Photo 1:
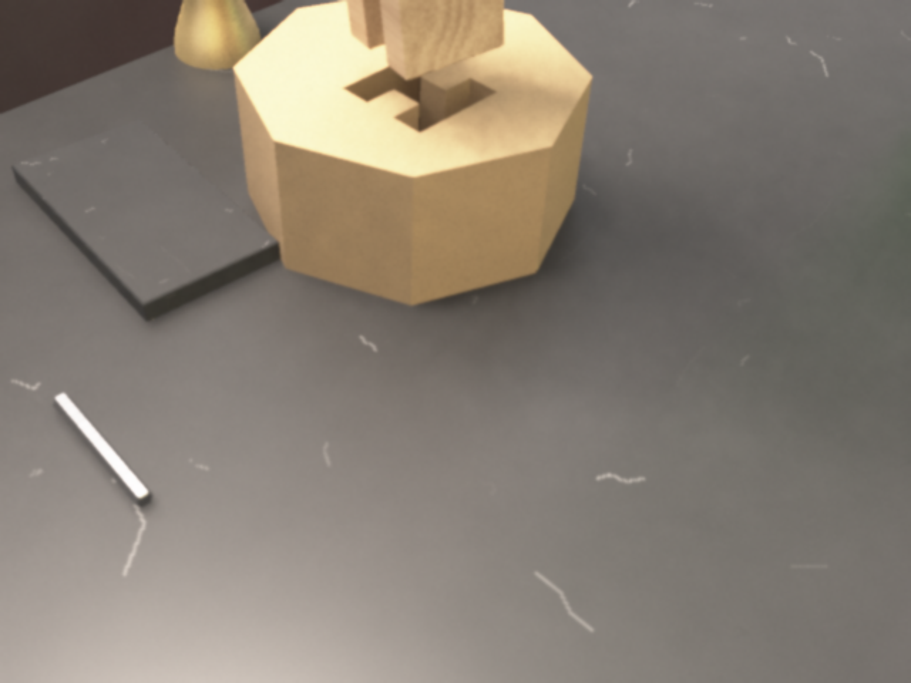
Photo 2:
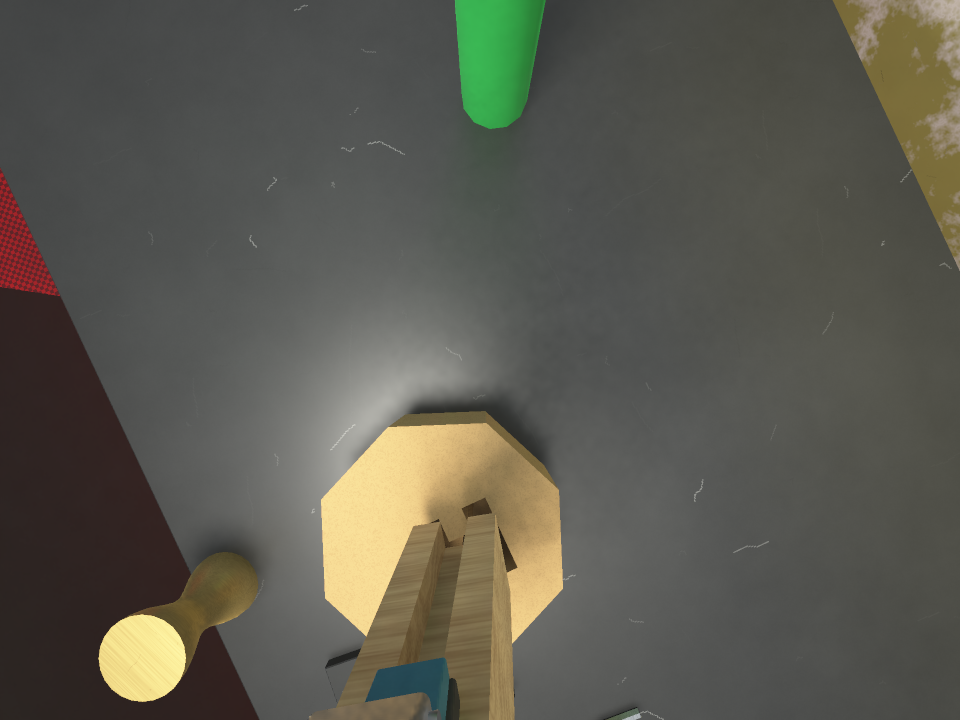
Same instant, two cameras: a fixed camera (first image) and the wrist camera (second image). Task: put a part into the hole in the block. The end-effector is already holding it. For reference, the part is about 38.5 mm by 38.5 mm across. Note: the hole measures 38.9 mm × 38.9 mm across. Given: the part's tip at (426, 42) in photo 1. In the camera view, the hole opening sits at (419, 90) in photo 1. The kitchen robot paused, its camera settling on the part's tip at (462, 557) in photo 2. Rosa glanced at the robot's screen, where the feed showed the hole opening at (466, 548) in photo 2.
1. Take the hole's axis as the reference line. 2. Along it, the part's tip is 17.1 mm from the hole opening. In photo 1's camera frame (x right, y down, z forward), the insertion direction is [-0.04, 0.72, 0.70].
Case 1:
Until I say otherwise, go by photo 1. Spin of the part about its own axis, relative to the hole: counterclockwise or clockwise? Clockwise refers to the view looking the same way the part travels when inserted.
clockwise
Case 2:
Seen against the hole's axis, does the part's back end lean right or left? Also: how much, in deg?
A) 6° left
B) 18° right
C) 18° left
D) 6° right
A
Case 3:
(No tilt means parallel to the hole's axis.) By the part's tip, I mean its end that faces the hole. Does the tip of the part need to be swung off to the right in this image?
No.
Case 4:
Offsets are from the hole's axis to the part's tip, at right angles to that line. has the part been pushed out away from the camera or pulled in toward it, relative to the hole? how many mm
pushed out away from the camera, 2.3 mm
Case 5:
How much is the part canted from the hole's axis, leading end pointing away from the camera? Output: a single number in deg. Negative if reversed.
-1
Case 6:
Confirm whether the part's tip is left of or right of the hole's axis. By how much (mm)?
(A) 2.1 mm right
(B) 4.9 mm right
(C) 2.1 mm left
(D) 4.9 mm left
A
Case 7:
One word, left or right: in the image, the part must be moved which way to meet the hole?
left
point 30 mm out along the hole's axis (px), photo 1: (421, 10)
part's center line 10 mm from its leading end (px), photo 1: (424, 15)
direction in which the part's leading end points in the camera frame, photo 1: [0.05, 0.72, 0.69]
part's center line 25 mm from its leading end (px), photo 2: (457, 588)
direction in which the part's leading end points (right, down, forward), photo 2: [0.05, -0.09, 1.00]
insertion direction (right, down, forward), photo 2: [0.00, 0.00, 1.00]
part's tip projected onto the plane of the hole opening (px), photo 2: (463, 543)
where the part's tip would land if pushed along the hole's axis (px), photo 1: (425, 86)
